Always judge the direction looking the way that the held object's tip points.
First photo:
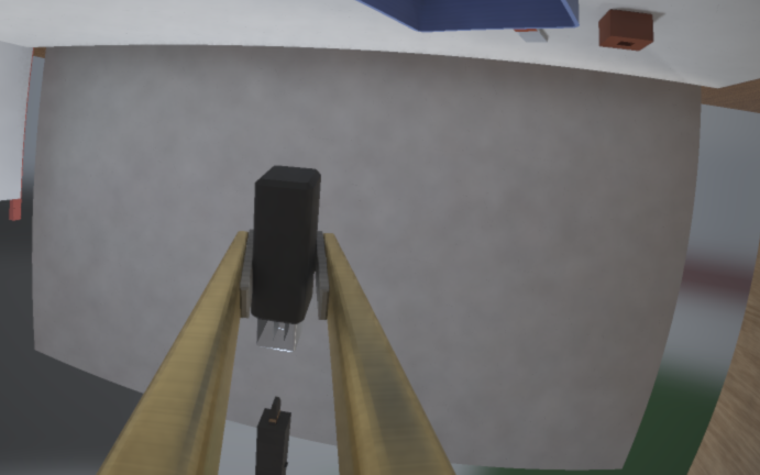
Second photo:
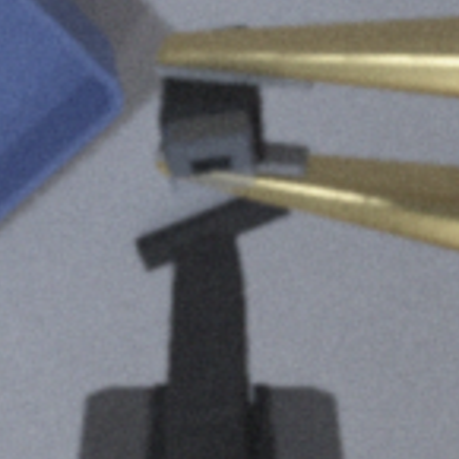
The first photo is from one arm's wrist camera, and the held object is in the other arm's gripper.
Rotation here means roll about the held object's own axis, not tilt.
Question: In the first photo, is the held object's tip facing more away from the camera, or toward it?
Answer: toward
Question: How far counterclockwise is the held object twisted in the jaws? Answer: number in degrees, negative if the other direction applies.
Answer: 9.4
